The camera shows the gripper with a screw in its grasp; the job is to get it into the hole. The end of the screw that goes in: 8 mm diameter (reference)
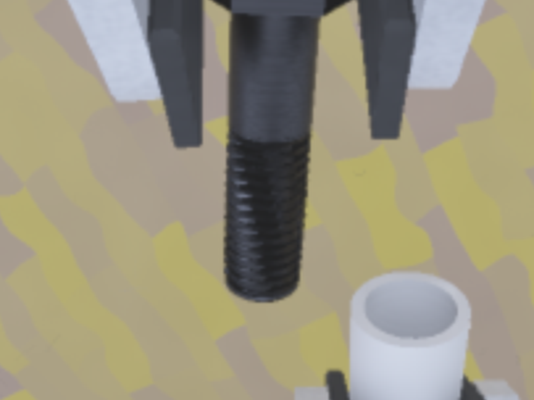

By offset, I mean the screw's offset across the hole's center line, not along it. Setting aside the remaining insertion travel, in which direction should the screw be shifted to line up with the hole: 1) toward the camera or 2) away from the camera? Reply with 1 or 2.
1

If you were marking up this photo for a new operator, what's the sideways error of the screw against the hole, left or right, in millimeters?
Left, 15.0 mm

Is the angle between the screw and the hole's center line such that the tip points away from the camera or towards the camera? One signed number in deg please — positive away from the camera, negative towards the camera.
-0.5

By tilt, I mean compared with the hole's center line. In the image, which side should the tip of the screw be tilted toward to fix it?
Right
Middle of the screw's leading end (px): [261, 280]
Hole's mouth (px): [410, 307]
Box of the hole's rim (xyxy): [363, 279, 457, 338]
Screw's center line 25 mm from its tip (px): [273, 53]
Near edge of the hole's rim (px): [413, 338]
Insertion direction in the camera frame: [0.05, 0.75, 0.66]
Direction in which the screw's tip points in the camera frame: [-0.04, 0.75, 0.66]

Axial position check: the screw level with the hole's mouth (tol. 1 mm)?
Yes
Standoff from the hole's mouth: 0.05 cm
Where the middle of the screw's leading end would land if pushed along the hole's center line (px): [261, 284]
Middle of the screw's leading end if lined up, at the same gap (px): [411, 304]
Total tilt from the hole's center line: 5.3°
